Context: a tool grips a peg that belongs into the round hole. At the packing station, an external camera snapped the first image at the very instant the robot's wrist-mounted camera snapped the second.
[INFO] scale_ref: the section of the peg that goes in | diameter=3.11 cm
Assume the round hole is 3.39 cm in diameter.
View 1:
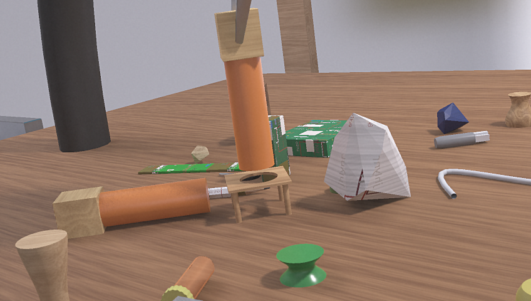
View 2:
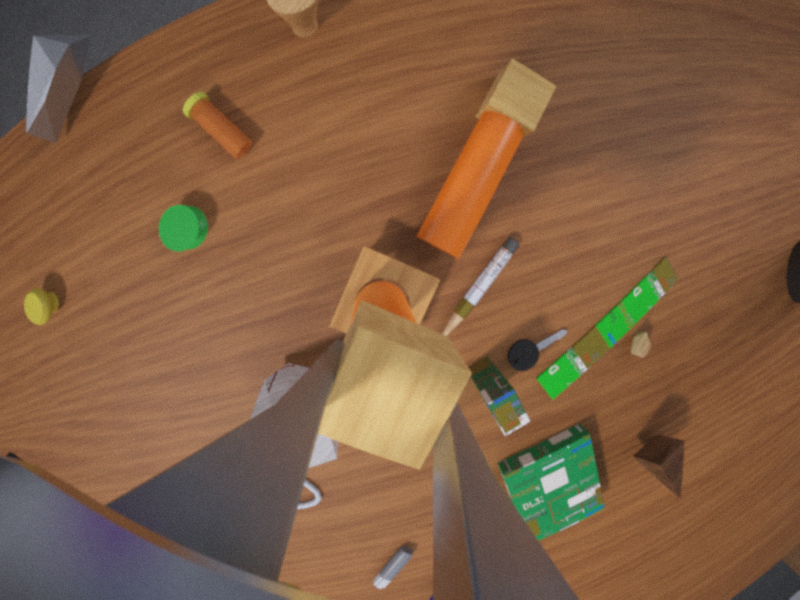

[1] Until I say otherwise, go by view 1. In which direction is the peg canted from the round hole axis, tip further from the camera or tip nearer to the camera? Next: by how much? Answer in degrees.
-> 0°
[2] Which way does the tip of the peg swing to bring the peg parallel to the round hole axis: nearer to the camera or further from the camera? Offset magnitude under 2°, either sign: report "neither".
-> neither
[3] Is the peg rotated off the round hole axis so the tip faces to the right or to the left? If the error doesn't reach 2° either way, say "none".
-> none
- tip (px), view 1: (256,165)
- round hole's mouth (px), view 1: (258,177)
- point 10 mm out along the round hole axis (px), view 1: (257,166)
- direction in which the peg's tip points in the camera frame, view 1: [0.13, 0.96, 0.23]
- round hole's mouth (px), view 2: (382,305)
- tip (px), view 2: (381,307)
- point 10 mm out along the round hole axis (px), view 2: (382,308)
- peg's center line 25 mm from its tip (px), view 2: (382,316)
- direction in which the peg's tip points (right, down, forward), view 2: [-0.06, -0.18, 0.98]
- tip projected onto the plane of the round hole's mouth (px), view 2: (380,303)
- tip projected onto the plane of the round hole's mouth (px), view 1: (258,178)
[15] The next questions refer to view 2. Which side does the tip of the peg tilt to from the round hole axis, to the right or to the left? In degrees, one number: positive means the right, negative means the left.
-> 0
